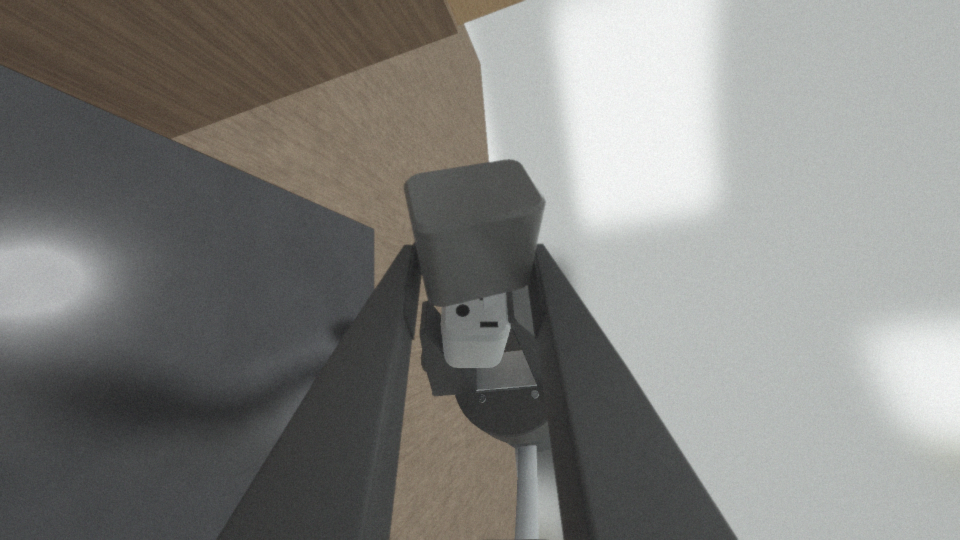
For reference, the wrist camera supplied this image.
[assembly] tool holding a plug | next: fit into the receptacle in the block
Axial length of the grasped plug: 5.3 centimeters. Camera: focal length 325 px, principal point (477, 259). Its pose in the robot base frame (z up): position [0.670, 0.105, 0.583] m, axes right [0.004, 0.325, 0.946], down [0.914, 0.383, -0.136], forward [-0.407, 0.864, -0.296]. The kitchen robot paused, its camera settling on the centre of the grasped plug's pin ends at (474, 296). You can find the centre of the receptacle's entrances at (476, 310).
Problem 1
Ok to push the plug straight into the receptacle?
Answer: No. Tilt the plug's tail end 2° to the right and 3° nearer to the camera, pivoting on its tip. Turn it 15° clockwise, as seen from its tail end. Shift the plug 1.5 mm to the right and 0.8 mm nearer to the camera. Then push it straight in.
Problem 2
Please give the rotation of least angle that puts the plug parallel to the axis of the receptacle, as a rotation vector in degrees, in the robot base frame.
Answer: [-2, 2, 3]
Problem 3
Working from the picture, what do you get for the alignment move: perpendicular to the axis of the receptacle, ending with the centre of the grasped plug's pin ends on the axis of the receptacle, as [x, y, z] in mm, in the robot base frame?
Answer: [0.8, 0.3, 1.4]
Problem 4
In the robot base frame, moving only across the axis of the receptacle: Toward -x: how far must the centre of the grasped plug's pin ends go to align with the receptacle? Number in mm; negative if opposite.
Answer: -0.8
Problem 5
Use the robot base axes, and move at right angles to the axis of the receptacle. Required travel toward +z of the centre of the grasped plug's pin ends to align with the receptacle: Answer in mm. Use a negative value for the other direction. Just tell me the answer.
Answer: 1.4
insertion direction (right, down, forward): [-0.04, 0.59, 0.81]
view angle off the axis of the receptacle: 27°
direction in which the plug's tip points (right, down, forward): [0.00, 0.63, 0.77]
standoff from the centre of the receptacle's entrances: 10.7 mm
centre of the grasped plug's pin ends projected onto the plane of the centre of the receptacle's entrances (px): (473, 308)
